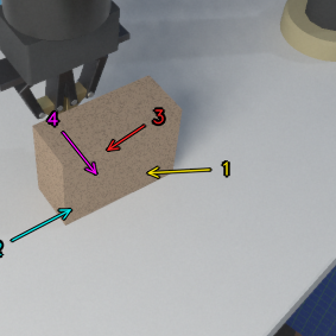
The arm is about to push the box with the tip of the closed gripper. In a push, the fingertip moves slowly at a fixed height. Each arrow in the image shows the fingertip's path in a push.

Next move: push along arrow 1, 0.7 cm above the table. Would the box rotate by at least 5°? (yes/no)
yes
